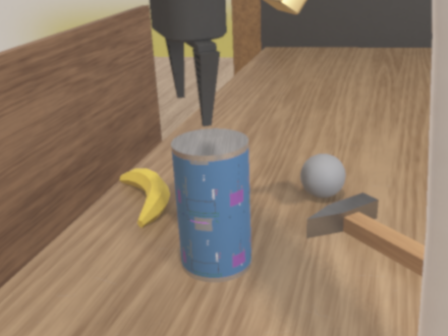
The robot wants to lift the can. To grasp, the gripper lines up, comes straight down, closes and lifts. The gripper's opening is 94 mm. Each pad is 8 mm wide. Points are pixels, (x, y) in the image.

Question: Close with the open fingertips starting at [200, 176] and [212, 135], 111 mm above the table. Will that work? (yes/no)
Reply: yes
